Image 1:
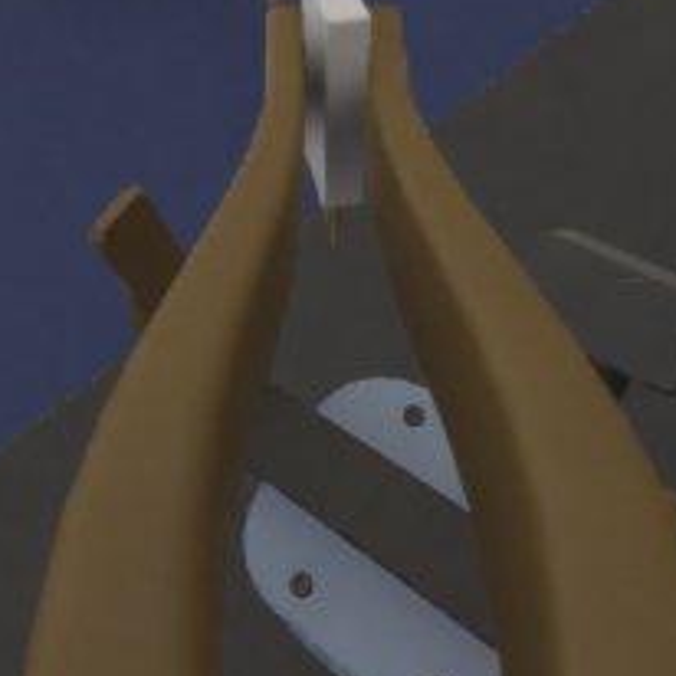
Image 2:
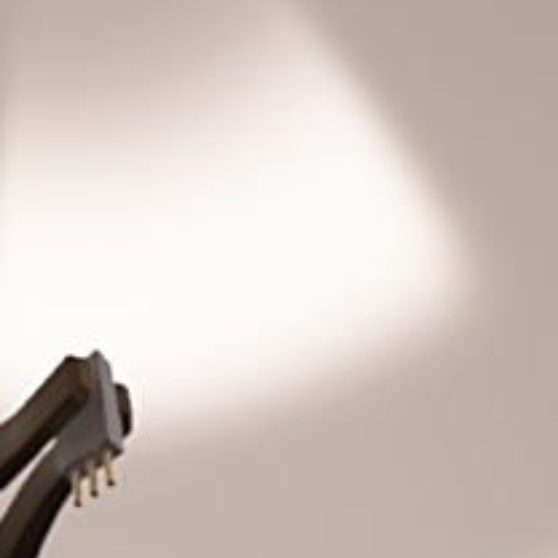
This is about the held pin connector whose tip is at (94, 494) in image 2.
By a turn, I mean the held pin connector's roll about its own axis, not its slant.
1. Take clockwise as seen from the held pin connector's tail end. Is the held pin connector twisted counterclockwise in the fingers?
Yes
